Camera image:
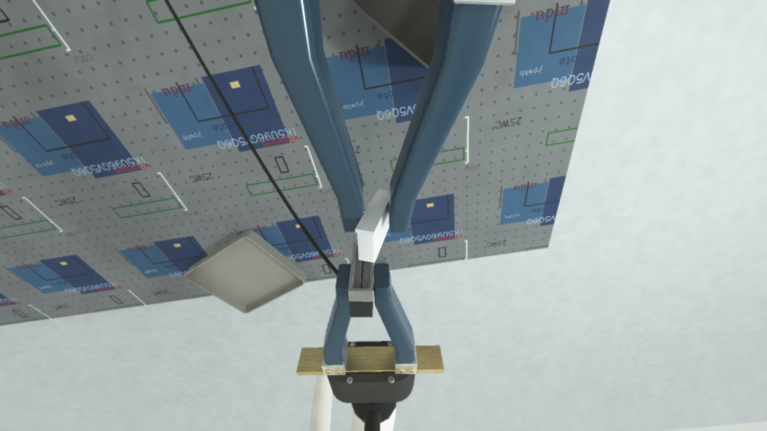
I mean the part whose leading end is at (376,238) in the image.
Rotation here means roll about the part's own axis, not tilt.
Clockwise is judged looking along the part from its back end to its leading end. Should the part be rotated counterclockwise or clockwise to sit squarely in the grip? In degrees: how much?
15 degrees counterclockwise
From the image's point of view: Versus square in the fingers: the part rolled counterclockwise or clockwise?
clockwise
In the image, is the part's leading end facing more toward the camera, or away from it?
away
